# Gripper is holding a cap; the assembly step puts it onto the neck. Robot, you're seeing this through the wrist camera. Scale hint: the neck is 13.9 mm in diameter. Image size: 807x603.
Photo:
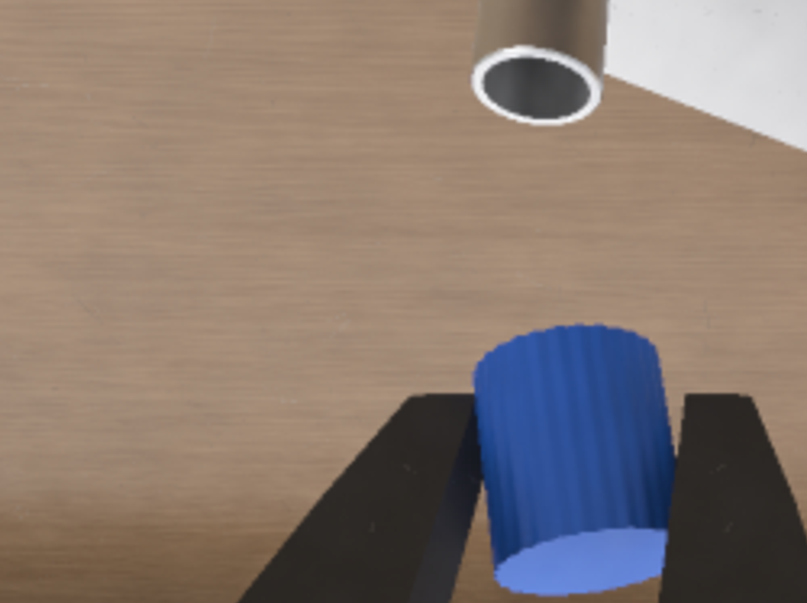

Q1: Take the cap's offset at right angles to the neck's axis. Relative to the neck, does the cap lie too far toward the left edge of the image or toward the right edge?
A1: It lies too far toward the right edge.
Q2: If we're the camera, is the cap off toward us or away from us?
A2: away from us
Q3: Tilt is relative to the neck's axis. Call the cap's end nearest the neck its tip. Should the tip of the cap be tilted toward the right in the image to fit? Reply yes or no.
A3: yes
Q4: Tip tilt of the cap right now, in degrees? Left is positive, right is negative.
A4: +11°
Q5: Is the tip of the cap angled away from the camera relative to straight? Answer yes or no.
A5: yes
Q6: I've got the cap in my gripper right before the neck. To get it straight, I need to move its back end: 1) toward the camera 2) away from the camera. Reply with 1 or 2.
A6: 2
